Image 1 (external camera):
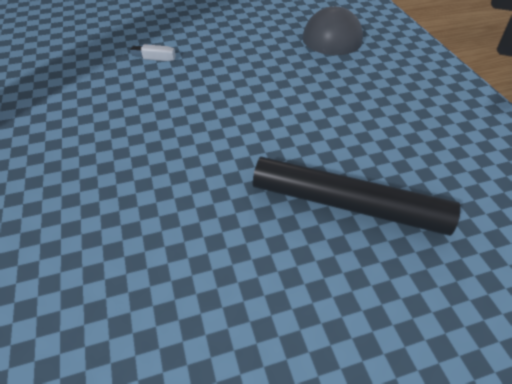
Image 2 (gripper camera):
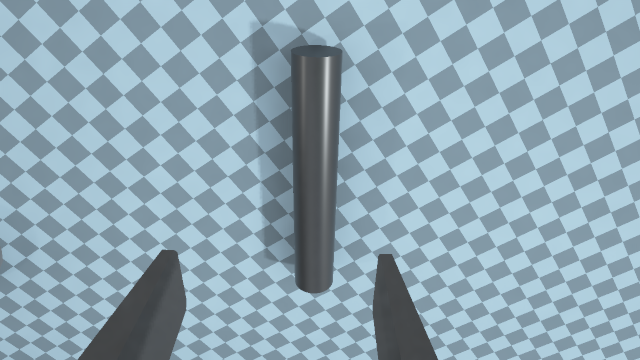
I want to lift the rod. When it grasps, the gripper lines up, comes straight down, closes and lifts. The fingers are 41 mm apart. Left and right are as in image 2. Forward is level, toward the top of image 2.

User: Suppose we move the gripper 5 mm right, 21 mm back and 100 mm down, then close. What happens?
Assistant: The fingers miss it, and close on air.

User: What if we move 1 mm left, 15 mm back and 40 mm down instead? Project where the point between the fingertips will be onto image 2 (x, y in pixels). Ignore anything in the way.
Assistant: [288, 224]

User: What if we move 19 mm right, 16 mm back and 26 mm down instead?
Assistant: [356, 256]

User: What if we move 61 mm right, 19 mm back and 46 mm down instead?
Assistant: [479, 226]

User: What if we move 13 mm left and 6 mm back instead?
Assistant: [221, 298]
